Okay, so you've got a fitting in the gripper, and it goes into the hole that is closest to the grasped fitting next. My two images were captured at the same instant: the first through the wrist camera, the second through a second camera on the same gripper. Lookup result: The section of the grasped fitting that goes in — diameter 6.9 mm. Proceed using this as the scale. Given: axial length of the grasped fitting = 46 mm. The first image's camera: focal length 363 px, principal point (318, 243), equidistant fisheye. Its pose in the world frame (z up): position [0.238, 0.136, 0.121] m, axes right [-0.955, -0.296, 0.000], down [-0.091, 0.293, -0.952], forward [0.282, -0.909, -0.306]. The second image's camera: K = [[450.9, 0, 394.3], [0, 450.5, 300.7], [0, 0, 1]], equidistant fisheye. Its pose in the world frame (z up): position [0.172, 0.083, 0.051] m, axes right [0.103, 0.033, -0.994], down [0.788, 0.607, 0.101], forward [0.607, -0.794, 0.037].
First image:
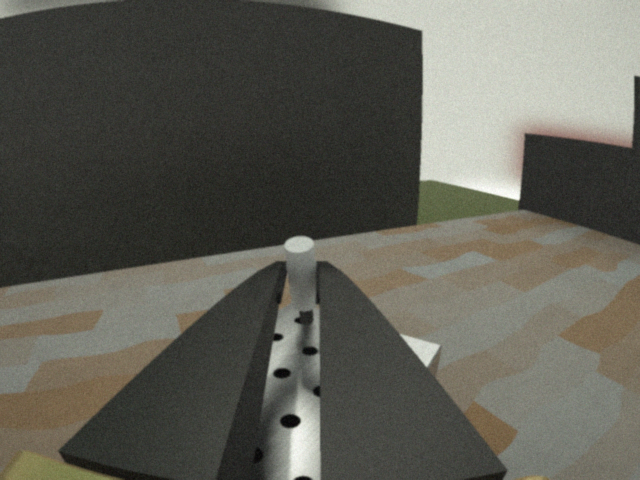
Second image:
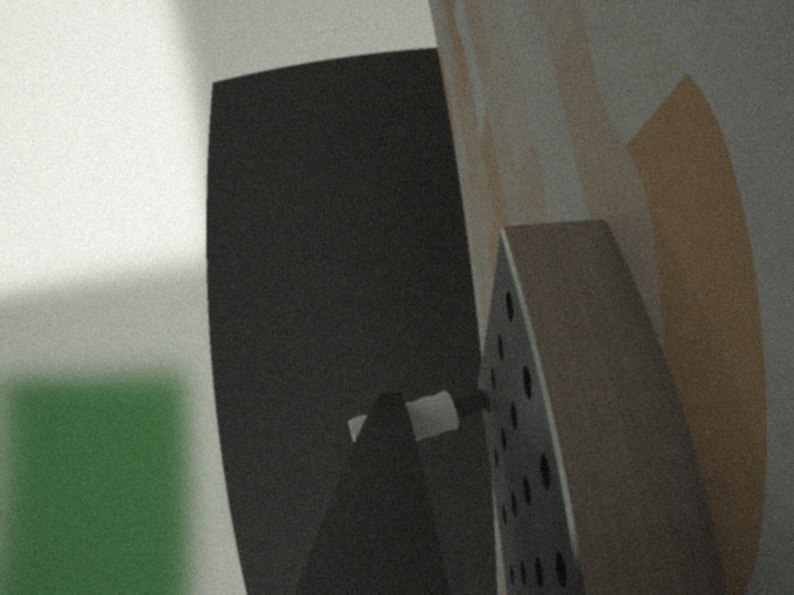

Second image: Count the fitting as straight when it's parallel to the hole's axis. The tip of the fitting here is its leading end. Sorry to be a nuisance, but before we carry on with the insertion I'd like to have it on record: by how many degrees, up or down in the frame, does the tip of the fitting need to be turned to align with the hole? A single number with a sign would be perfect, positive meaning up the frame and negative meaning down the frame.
-11°
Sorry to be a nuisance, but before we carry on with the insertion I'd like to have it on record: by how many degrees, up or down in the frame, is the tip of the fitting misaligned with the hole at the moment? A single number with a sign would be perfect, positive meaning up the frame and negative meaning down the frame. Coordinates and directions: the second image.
+11°
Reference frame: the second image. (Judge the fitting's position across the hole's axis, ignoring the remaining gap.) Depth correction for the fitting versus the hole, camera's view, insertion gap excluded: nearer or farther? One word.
farther
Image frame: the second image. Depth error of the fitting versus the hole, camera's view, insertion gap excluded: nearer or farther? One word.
nearer
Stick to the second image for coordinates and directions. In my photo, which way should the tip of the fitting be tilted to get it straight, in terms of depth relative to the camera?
Toward the camera
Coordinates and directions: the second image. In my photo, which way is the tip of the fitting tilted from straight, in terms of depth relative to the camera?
Away from the camera
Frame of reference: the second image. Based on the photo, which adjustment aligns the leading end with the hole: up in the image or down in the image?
Down
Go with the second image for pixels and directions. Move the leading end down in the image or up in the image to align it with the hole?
Down
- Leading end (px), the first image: (307, 320)
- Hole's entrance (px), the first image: (300, 320)
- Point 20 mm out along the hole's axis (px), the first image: (300, 284)
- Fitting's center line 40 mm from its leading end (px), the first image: (300, 255)
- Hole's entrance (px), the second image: (487, 403)
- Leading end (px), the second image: (485, 398)
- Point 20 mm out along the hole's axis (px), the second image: (430, 409)
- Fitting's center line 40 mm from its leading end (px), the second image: (371, 434)
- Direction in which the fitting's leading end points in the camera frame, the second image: [0.95, -0.24, 0.20]
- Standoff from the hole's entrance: 0.11 cm
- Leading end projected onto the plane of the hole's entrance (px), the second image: (488, 398)
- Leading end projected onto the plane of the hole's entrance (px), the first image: (307, 322)
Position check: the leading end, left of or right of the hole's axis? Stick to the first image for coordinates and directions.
Right
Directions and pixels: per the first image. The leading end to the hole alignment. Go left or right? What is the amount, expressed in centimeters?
Left, 0.30 cm
